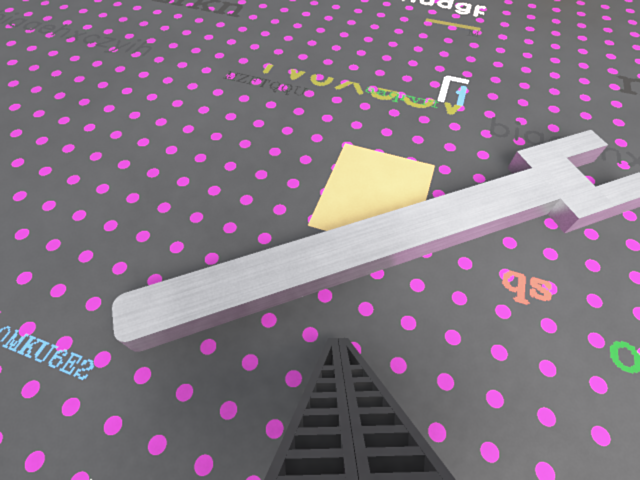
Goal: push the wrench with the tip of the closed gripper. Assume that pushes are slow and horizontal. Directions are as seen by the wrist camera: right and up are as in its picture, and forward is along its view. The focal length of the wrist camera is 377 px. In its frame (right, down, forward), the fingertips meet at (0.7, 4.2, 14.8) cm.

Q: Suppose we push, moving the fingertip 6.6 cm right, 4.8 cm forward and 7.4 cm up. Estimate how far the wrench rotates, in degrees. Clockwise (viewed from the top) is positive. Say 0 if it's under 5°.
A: 0
